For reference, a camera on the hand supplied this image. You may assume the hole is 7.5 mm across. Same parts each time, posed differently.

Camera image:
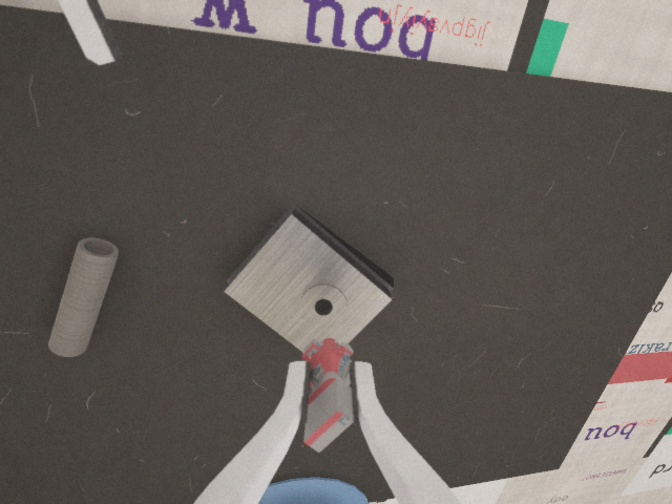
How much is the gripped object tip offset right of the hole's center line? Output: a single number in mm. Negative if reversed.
+3
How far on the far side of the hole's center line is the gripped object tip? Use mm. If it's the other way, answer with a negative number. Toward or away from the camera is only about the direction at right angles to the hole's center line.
+2
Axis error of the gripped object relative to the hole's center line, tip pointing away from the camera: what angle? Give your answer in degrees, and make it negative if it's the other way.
-2
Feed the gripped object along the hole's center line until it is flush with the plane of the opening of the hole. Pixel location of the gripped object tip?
[330, 311]

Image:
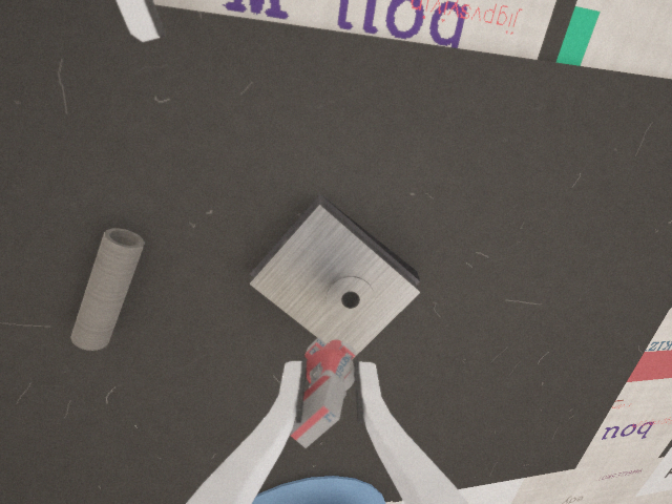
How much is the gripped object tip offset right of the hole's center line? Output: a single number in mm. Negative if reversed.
-6
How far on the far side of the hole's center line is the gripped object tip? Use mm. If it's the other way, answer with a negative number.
+7
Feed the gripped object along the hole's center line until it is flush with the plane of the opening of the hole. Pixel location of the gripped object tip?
[336, 315]

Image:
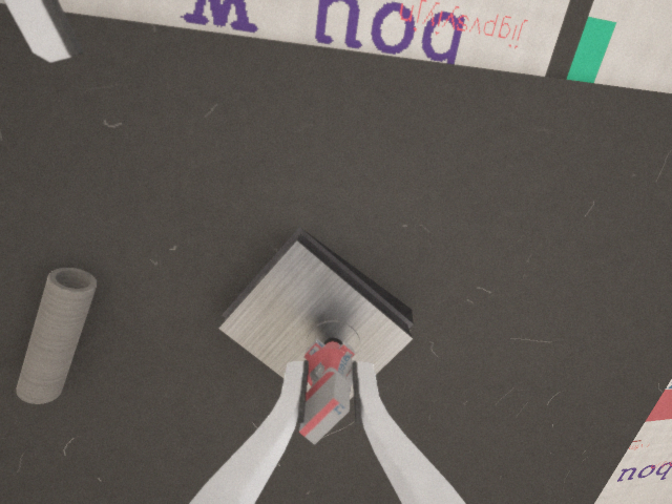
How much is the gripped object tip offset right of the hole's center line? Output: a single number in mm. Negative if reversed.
0
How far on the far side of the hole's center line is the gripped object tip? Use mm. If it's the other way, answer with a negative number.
0
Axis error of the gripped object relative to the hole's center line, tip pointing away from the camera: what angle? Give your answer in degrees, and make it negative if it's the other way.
+3
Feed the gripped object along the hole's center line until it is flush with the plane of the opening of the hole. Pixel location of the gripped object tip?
[333, 347]

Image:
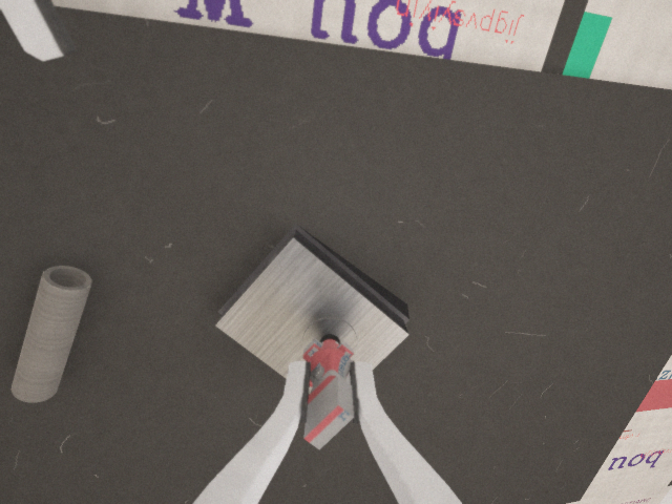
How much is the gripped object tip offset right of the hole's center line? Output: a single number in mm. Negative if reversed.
0
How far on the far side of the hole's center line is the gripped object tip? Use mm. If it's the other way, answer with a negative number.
0
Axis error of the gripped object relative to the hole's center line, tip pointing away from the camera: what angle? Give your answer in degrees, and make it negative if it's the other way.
0
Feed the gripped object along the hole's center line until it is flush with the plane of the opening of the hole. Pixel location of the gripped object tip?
[330, 343]

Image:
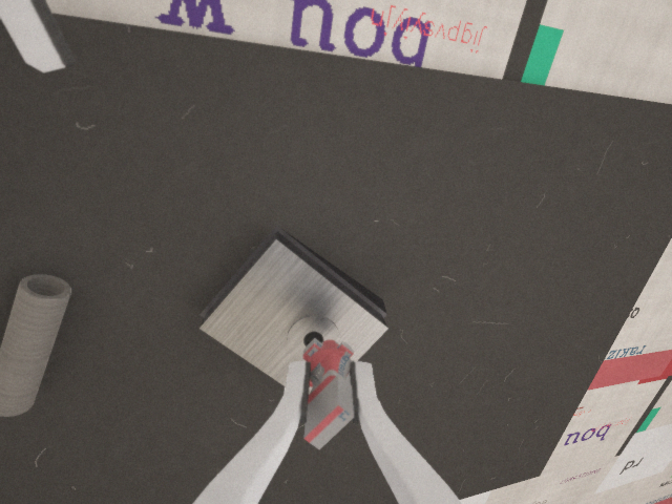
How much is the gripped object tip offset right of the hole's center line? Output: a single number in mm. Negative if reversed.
+5
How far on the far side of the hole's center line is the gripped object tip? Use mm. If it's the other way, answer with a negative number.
-1
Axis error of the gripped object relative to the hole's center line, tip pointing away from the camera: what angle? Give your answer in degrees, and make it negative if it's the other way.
+1
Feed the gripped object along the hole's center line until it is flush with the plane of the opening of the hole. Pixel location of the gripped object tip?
[327, 336]
